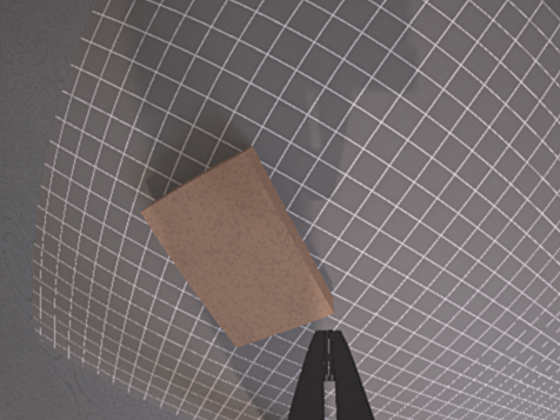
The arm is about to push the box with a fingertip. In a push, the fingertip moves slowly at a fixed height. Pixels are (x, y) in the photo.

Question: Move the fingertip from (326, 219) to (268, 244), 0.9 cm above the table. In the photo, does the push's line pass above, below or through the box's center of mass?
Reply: Through it

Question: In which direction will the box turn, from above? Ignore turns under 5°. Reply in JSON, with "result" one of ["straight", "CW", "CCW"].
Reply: {"result": "straight"}
